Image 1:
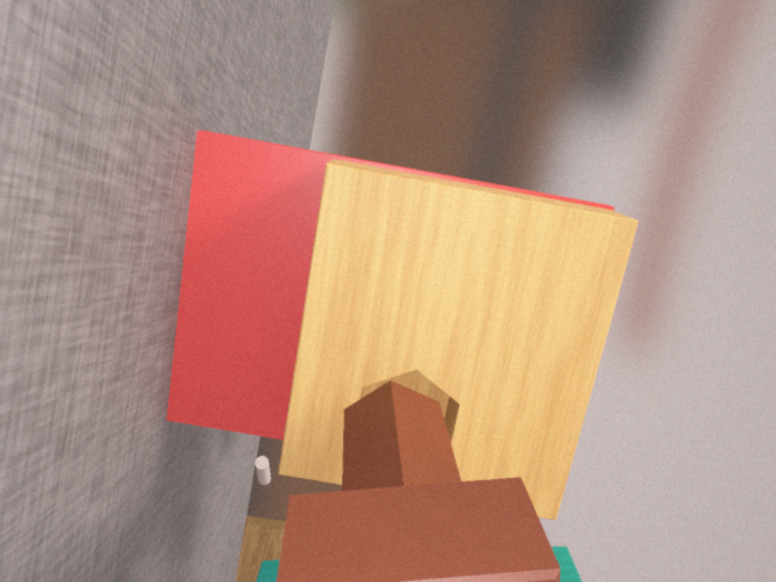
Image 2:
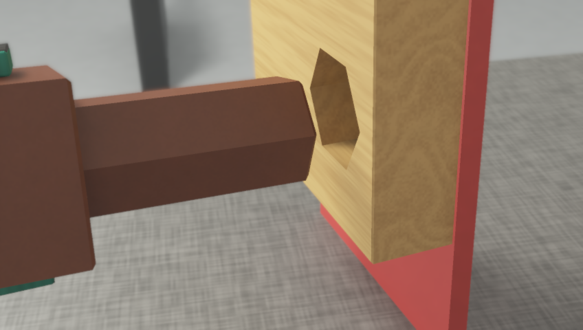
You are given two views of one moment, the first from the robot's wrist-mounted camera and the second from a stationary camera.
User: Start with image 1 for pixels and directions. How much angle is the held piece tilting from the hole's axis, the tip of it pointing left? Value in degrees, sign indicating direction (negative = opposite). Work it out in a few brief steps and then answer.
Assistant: Tip at (393, 427)
50 mm back along its center line: (407, 549)
If it were straight, that would be at (393, 538)
The difference has a component of 14.1 px right
At about 4.93 px/mm, that's 14.1 / 4.93 = 2.9 mm
Its back end leans asin(2.9 / 50) = 3° that way, so its tip points left
=> 3
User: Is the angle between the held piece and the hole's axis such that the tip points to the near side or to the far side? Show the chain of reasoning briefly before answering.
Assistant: Tip at (393, 427)
50 mm back along its center line: (407, 549)
If it were straight, that would be at (393, 538)
The difference has a component of 12.3 px to the far side
At about 4.31 px/mm, that's 12.3 / 4.31 = 2.9 mm
Its back end leans asin(2.9 / 50) = 3° that way, so its tip points to the near side
=> Near side
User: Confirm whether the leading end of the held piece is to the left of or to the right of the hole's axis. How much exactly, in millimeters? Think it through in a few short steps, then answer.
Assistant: Tip at (393, 427), hole at (405, 421)
Gap along the axis ≈ 10.0 mm
Pushed straight in, it lands at (393, 412)
Its miss has a component of 12.5 px left
Scale that way ≈ 3.43 px/mm
Offset = 12.5 / 3.43 = 3.6 mm
=> Left, 3.6 mm
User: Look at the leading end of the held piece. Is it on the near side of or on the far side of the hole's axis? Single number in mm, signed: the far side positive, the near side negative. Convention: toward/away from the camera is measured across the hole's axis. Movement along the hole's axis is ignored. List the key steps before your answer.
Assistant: Image 1: tip at (393, 427), hole at (405, 421)
Image 2: tip at (295, 126), hole at (333, 108)
Let g be the gap along the axis, d the offset away from image 1's camera, and s the offset to the right in image 1
s ≈ -3.6 mm
In image 1 it looks 1.5 mm out along the axis: 0.43 g + 0.9 d + 0.02 s = 1.5
In image 2 it looks 10.7 mm out along the axis: 0.93 g - 0.35 d - 0.08 s = 10.7
Solving: g = 10.0 mm, d = -3.1 mm
=> -3.1
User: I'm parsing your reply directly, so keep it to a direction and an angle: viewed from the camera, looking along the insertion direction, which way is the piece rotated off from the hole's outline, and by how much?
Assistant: counterclockwise 14°
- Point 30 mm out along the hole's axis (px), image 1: (408, 474)
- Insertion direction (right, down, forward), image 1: [0.01, -0.24, 0.97]
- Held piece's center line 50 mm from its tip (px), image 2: (105, 154)
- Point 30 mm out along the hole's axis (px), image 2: (224, 129)
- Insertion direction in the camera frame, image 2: [0.94, -0.19, 0.30]
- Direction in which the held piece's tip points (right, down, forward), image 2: [0.92, -0.15, 0.36]
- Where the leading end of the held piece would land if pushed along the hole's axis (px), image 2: (330, 120)
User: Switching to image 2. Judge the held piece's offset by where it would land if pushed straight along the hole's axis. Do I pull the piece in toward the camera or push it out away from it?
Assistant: Pull it in toward the camera, 3.8 mm.
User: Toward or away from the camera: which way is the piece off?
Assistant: Away from the camera
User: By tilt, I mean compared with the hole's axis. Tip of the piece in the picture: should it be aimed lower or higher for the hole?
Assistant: higher
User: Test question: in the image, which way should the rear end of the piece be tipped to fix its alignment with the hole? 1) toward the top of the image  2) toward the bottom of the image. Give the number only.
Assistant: 2
